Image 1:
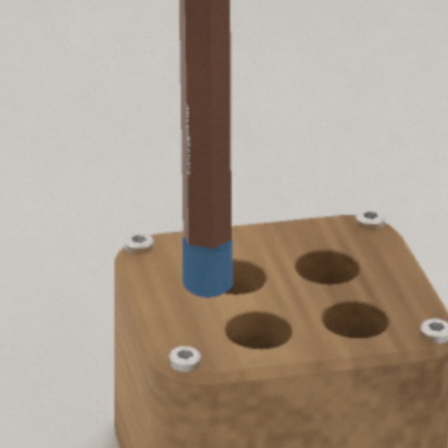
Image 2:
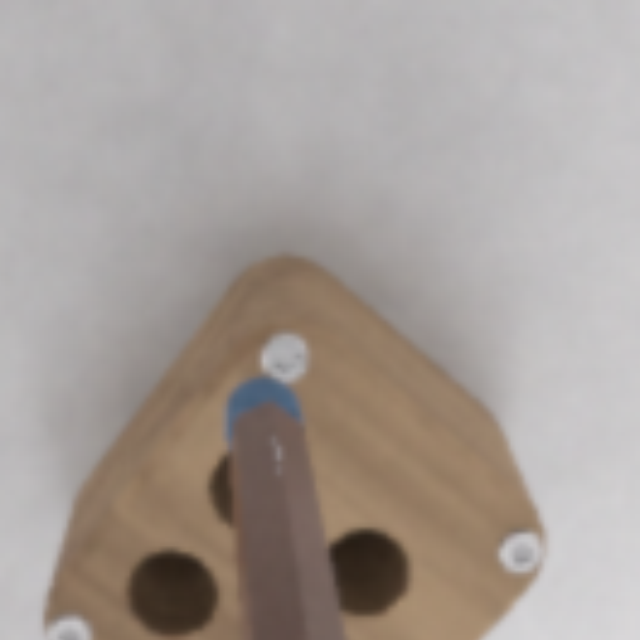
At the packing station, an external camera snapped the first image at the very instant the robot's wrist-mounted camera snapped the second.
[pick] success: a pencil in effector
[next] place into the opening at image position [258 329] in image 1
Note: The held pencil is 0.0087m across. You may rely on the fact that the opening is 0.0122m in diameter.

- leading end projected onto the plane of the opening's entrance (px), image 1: (205, 362)
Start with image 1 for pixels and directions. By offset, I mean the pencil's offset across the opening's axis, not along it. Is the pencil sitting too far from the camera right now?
No
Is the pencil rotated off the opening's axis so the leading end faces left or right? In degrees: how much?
right, 1.8 degrees
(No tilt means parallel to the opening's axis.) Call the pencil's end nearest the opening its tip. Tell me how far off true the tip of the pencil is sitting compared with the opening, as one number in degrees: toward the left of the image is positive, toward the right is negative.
-1.8°
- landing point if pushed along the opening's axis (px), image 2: (262, 376)
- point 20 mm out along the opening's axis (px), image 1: (262, 235)
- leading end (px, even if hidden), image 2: (262, 412)
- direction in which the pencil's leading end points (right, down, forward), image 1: [0.04, 0.89, 0.45]
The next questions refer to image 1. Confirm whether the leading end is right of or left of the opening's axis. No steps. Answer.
left
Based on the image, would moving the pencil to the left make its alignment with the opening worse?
Yes
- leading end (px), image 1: (207, 287)
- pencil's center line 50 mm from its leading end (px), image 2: (283, 572)
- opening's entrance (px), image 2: (256, 490)
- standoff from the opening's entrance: 15.8 mm
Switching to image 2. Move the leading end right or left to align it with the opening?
left
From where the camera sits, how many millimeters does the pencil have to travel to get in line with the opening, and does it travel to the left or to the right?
0.8 mm, to the left
